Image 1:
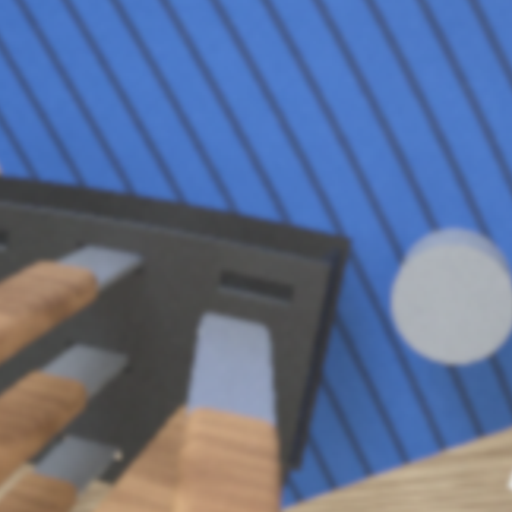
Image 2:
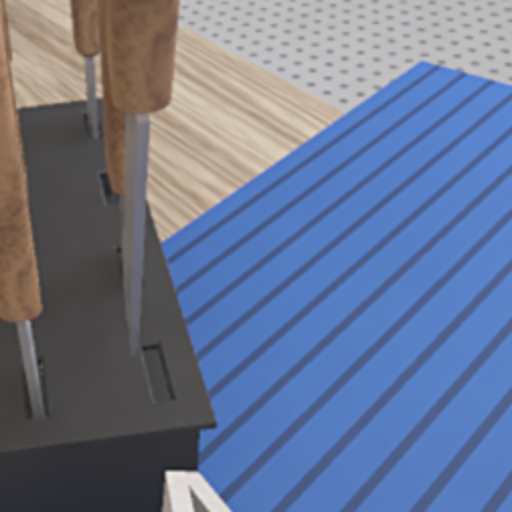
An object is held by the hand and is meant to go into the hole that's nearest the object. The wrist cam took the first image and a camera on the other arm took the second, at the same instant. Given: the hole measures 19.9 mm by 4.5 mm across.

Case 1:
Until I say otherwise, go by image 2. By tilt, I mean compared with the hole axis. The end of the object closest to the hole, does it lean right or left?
It leans left.

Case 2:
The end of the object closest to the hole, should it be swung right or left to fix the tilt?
It should be swung right.

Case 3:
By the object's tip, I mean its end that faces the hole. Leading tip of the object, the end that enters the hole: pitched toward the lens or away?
Away

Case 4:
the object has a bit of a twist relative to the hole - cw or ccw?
cw

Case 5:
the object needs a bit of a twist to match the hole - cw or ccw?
ccw

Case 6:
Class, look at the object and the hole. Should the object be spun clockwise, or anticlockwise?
anticlockwise

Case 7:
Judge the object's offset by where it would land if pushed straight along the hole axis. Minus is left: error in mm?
-6 mm

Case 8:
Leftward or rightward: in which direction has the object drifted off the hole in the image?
Leftward

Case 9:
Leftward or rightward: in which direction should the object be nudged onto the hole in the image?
Rightward
